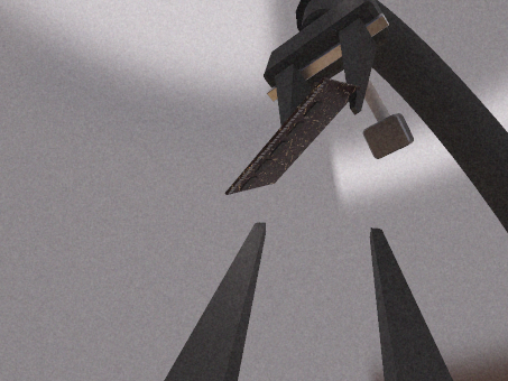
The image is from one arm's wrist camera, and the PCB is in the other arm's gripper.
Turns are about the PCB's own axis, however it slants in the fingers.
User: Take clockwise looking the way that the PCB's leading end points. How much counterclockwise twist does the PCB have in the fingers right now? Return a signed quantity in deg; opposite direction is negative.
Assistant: -16
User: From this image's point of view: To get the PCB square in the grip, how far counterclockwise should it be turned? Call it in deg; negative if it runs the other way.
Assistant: -16
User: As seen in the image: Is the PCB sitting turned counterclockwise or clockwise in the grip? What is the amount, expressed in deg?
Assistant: counterclockwise, 16°
